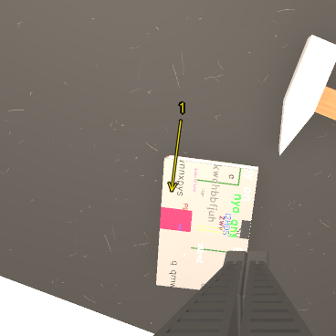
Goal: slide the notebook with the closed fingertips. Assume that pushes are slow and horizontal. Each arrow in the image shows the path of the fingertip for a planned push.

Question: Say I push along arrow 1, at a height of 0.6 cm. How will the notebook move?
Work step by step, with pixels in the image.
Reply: The push goes from (180, 120) to (171, 190).
In the image, it goes mostly down.
The center of mass is at (206, 227).
The push's line passes left of the center of mass.
Pushing down, left of the center of mass, turns it counterclockwise.
Answer: It slides, and turns counterclockwise by about 15° (seen from above).
